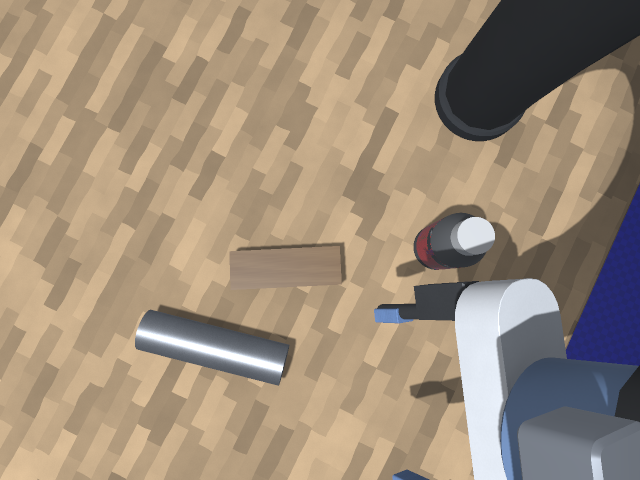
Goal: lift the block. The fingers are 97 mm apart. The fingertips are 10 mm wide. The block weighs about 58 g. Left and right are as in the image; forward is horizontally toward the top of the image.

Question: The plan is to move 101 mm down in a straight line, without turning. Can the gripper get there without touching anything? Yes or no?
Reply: Yes
